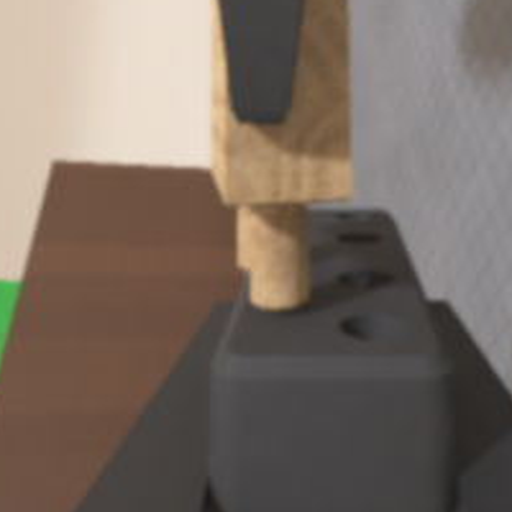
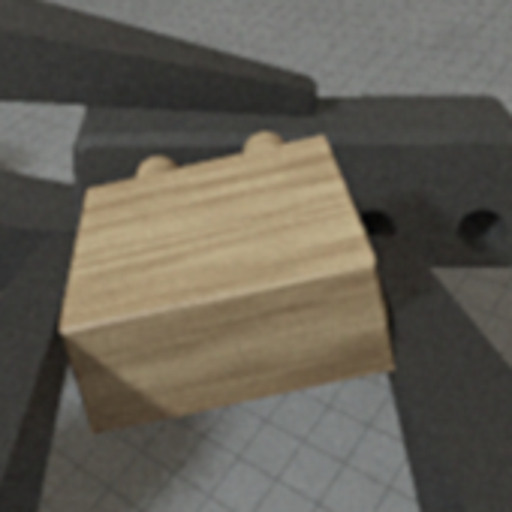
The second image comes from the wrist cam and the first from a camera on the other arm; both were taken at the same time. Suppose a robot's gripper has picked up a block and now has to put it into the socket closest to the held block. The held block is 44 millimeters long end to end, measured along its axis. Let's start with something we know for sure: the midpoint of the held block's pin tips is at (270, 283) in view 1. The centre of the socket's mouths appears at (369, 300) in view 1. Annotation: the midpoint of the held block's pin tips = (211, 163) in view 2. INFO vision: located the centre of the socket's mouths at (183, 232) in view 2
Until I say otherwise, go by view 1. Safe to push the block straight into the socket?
No. Tilt the block's back end 2.0 degrees toward the camera, pivoting on its tip. Turn it 12.4 degrees clockwise, as seen from its back end. Shift the block 0.013 m right and 0.005 m toward the camera. Then push it straight in.
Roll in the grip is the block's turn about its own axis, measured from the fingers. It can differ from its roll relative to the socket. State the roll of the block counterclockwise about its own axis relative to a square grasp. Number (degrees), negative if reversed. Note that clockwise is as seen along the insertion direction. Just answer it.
12.4
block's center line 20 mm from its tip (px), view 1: (269, 131)
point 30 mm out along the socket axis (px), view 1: (368, 61)
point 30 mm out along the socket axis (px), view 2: (178, 361)
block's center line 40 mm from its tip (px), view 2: (227, 326)
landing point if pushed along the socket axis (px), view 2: (211, 161)
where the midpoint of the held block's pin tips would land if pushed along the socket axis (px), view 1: (270, 287)
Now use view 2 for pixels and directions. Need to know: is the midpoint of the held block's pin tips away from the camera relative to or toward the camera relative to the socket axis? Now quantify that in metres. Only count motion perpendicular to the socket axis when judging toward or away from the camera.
toward, 0.013 m
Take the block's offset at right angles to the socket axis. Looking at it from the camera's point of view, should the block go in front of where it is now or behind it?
behind
